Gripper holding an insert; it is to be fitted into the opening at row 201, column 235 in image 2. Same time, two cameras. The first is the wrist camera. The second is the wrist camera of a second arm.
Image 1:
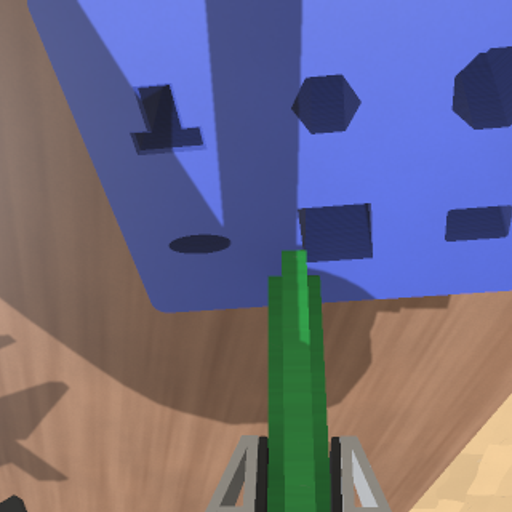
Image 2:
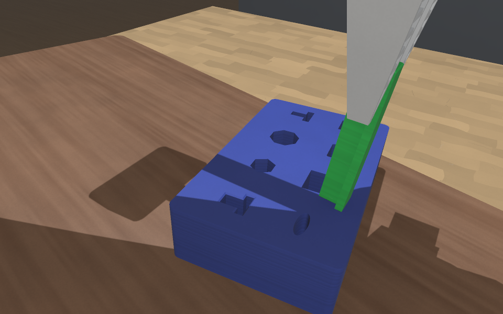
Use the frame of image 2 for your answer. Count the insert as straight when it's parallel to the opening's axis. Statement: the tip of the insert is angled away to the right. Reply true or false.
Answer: false
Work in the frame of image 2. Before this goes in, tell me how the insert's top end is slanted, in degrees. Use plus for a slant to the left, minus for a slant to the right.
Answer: -6°
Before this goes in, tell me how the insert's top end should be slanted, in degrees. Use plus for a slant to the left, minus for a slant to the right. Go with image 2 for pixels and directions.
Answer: +6°
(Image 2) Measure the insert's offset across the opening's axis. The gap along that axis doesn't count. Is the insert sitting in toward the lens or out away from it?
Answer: out
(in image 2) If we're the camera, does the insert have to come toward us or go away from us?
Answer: toward us
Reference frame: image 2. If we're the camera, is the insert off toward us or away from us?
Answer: away from us
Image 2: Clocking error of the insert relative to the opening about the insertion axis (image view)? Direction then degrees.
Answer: CW 6 deg
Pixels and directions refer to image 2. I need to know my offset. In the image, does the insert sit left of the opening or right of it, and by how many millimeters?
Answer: Right of it, 44.0 mm
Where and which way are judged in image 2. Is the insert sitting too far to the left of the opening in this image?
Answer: No
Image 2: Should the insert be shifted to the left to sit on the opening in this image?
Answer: Yes
